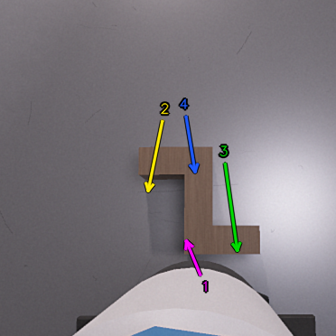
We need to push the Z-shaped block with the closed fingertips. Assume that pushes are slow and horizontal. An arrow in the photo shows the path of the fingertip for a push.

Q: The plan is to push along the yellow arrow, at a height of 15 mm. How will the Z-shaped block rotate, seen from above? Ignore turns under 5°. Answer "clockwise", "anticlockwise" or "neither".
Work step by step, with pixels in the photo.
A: The push goes from (162, 121) to (148, 190).
In the photo, it goes mostly down.
The center of mass is at (199, 201).
The push's line passes left of the center of mass.
Pushing down, left of the center of mass, turns it counterclockwise.
Answer: anticlockwise
